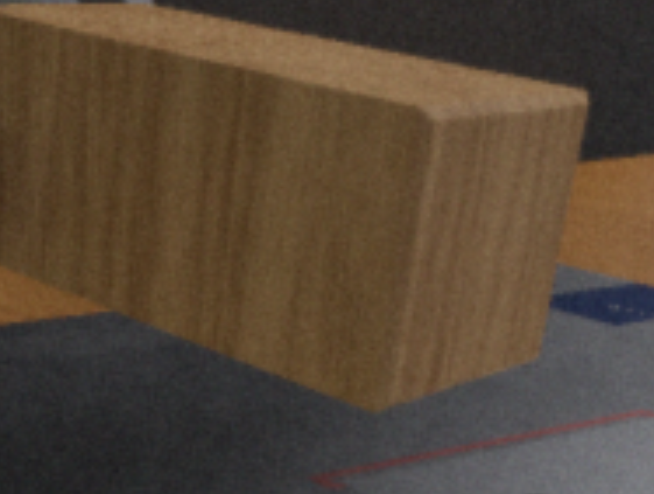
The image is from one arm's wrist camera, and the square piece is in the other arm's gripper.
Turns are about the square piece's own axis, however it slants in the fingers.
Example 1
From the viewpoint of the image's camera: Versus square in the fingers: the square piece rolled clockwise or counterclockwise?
clockwise
